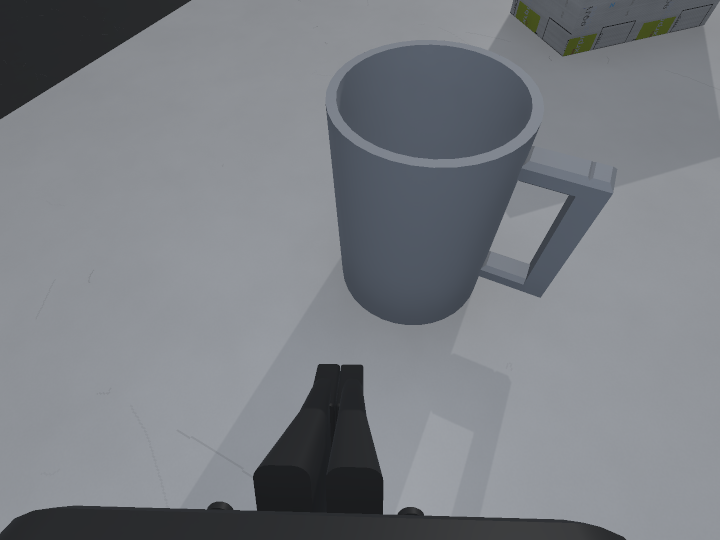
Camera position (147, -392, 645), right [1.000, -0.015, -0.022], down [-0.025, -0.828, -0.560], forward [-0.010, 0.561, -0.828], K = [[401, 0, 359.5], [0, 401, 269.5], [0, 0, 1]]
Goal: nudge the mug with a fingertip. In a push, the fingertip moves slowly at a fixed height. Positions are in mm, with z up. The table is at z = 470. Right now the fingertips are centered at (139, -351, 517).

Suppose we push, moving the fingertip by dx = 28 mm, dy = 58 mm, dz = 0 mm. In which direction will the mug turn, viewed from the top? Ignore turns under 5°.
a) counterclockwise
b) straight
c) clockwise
b

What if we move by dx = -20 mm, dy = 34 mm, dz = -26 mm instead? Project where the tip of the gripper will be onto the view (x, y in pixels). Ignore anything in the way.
(299, 330)

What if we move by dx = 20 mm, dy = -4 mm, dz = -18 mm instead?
(399, 415)
